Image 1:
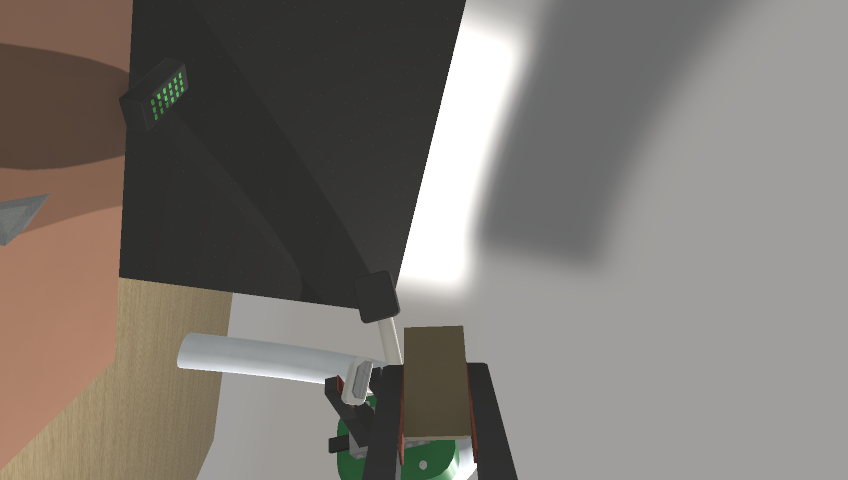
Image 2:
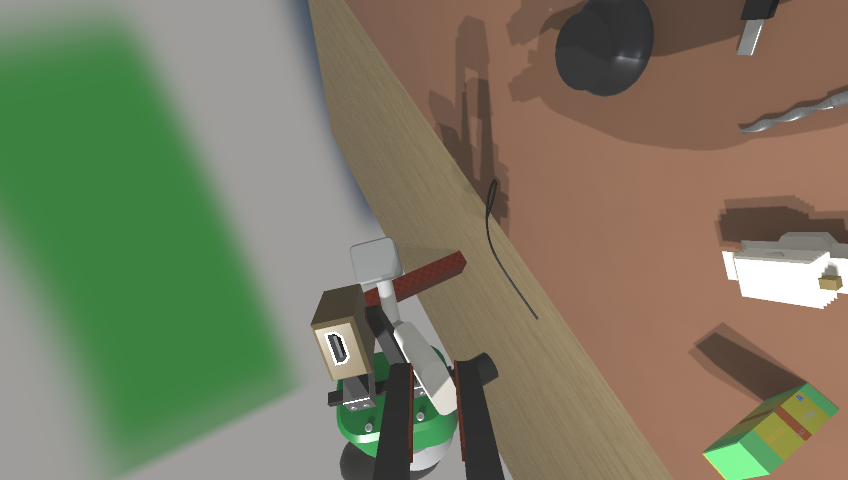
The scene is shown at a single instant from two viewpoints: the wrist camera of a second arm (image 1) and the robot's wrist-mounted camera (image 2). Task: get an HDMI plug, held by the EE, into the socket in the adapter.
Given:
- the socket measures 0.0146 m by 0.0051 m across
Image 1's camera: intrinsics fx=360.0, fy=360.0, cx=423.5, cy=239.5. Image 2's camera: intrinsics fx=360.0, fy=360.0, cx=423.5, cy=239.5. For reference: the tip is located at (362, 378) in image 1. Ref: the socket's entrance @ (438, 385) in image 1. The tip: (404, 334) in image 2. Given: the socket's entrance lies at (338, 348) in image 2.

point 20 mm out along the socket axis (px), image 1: (438, 393)
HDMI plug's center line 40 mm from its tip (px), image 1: (352, 383)
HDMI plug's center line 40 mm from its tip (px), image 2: (441, 388)
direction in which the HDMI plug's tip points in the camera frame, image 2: [-0.33, -0.16, 0.93]
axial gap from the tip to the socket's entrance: 7.0 mm
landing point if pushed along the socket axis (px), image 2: (403, 324)
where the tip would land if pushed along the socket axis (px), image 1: (358, 375)

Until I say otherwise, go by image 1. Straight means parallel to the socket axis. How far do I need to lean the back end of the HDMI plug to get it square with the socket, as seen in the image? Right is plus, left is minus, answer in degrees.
18°

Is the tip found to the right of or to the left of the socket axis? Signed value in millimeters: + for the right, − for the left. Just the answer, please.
-29.7

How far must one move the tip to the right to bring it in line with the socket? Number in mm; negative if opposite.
29.7

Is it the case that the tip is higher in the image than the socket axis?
yes

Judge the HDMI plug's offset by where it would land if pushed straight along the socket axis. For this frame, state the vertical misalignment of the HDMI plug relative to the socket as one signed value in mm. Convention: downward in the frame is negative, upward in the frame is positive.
+3.8 mm

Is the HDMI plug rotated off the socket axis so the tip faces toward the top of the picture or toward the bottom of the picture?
down

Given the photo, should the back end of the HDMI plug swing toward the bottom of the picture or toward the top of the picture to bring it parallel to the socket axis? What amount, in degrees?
down, 7 degrees

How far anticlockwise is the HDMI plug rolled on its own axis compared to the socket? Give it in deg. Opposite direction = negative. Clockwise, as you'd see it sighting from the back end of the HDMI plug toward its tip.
10

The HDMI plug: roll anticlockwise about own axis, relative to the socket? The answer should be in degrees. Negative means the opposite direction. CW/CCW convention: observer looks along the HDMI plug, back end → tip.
10

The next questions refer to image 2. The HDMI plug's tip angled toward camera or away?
away

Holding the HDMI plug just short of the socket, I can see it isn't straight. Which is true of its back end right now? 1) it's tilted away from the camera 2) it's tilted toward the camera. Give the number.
2

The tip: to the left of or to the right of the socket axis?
right

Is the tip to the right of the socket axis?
yes
